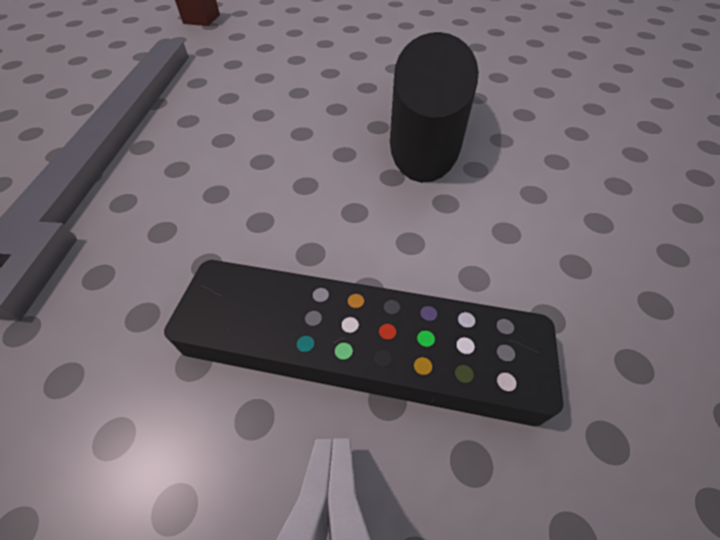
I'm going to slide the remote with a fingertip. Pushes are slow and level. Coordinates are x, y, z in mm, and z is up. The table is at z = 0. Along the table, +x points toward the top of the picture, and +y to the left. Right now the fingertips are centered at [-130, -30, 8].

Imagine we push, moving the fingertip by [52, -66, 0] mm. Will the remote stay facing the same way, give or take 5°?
No

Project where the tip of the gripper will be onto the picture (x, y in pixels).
[486, 327]
